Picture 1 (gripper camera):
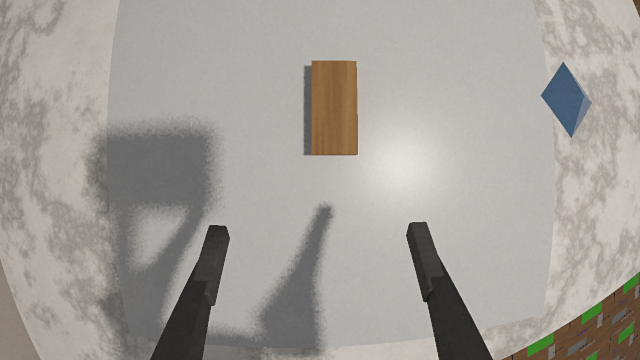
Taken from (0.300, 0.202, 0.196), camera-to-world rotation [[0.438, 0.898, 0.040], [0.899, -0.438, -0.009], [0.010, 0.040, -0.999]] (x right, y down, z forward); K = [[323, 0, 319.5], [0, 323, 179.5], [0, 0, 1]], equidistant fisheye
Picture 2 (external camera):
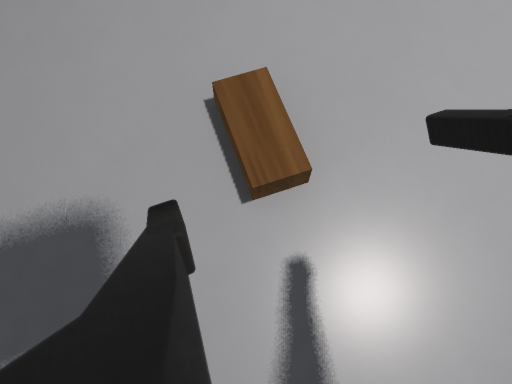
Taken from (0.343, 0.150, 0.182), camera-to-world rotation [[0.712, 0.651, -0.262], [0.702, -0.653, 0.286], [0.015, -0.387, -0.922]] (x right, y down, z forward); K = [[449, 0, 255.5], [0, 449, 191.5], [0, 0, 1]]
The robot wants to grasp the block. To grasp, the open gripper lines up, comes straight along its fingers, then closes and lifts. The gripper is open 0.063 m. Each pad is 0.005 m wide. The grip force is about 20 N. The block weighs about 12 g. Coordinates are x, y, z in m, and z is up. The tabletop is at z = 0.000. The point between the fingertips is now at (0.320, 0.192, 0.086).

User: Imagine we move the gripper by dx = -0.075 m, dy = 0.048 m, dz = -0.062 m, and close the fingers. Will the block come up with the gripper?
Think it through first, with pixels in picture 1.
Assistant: Open fingertips: (280, 49) and (392, 49)
Their height above the table: 0.024 m
Way in: clear.
Between the pads: nothing. They close 0.015 m to the side of it.
Answer: No

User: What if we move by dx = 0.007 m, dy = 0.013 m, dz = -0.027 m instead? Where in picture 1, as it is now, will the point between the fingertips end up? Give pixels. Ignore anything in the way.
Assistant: (351, 219)

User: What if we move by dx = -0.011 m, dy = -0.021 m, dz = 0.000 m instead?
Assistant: (249, 228)

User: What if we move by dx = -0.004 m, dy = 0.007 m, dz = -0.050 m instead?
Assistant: (326, 198)

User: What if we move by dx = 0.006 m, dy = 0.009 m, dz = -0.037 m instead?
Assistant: (340, 218)
